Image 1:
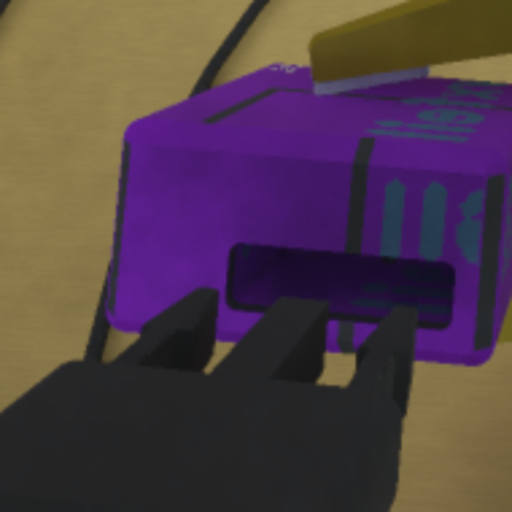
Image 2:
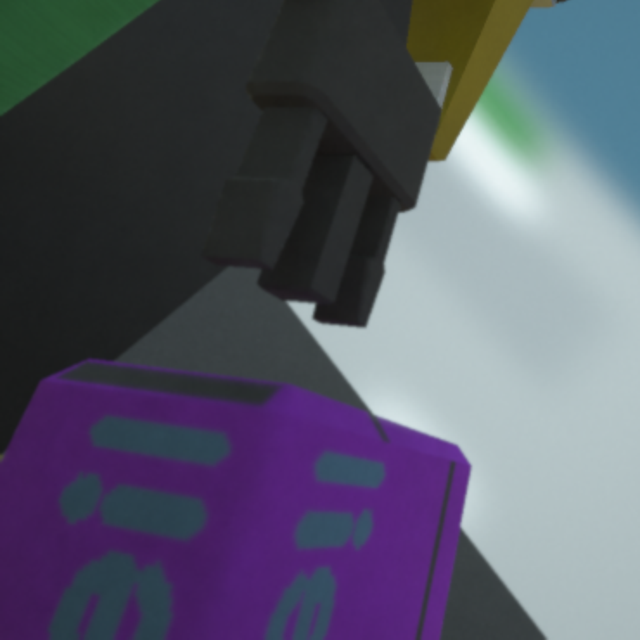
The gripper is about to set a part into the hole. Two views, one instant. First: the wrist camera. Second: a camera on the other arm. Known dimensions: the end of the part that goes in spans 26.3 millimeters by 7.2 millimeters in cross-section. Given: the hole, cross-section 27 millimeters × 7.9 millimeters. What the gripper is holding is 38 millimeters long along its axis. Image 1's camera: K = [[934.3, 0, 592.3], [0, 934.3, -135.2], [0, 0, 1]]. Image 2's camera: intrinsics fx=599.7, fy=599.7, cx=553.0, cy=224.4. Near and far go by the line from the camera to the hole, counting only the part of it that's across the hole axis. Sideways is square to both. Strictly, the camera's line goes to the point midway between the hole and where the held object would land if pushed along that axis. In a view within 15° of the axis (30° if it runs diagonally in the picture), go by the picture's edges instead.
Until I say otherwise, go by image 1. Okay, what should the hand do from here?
It's lined up and straight, so push it straight in.
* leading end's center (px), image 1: (303, 332)
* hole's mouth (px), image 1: (339, 286)
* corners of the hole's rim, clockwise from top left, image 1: (229, 241), (456, 263), (451, 332), (223, 309)
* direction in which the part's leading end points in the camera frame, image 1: [0.04, 0.05, 1.00]
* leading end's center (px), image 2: (294, 296)
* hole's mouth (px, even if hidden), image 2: (259, 399)
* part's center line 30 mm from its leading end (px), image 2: (364, 93)
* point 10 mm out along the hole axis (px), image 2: (289, 313)
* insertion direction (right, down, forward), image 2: [-0.14, 0.90, -0.42]
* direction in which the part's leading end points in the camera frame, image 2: [-0.14, 0.90, -0.42]
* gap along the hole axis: 12.0 mm
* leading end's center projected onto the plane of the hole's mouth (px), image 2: (259, 399)
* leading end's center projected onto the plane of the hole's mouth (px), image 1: (339, 286)
